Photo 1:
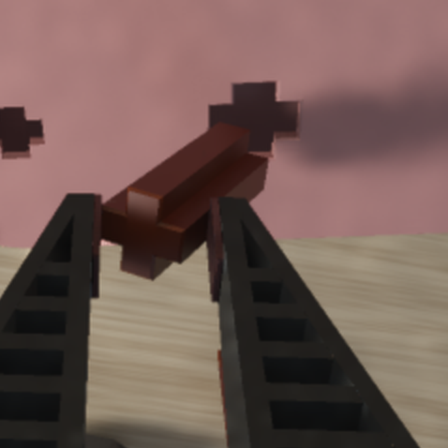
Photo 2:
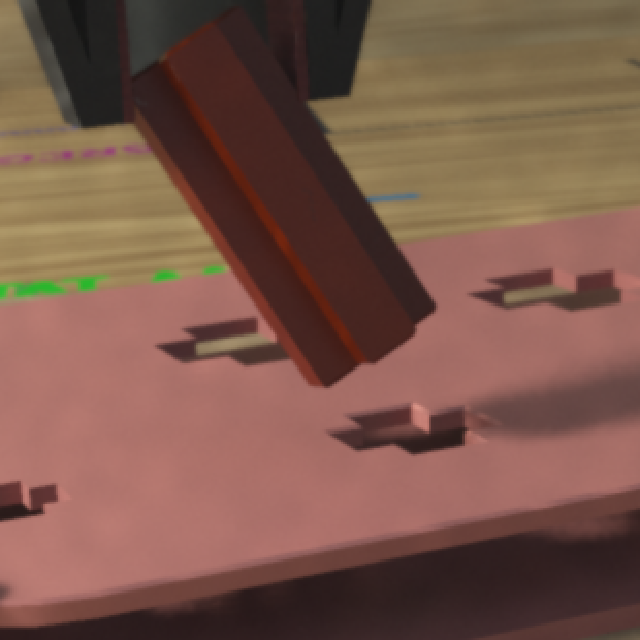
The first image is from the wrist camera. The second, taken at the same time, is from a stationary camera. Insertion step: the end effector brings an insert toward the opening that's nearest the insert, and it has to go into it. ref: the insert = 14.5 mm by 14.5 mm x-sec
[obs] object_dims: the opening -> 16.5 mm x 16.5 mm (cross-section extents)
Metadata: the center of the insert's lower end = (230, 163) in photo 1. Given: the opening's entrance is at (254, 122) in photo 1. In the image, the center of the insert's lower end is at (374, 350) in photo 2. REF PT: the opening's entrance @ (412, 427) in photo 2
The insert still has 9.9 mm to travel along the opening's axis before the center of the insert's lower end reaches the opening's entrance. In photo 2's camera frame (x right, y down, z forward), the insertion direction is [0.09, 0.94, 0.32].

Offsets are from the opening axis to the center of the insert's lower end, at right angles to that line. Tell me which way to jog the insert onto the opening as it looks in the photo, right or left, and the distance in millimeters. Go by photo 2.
Right, 3.7 millimeters
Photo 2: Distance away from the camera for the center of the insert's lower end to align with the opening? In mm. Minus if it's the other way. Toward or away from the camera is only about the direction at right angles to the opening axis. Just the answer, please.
+4.0
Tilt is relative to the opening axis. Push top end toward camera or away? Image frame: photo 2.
toward
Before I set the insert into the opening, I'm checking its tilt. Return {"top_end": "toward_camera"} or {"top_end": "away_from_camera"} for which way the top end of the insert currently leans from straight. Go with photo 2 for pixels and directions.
{"top_end": "away_from_camera"}
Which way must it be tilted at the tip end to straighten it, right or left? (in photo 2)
left
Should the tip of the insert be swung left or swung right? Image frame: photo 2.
It should be swung left.
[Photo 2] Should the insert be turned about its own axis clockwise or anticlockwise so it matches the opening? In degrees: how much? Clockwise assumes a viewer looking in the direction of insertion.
5 deg anticlockwise
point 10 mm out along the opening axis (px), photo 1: (258, 153)
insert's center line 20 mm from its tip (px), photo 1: (185, 199)
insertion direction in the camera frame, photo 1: [0.03, -0.70, 0.71]
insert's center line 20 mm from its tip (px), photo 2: (268, 190)
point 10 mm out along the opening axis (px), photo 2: (410, 337)
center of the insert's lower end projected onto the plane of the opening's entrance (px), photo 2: (378, 440)
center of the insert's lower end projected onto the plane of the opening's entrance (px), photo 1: (226, 132)
